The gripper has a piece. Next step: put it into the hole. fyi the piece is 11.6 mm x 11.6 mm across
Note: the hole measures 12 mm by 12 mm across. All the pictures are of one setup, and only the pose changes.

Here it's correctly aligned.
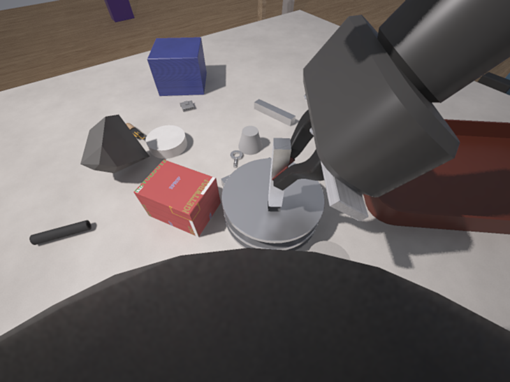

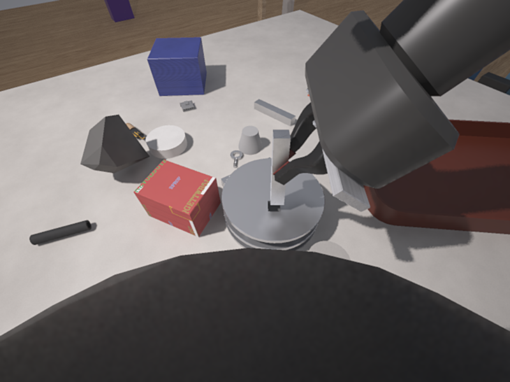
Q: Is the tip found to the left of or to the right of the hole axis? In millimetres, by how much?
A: right, 1.7 mm
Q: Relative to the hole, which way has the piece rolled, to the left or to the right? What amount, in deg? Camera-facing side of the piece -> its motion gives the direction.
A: 0°
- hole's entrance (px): (274,206)
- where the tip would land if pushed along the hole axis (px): (276,206)
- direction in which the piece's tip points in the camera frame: [0.03, 0.69, 0.72]
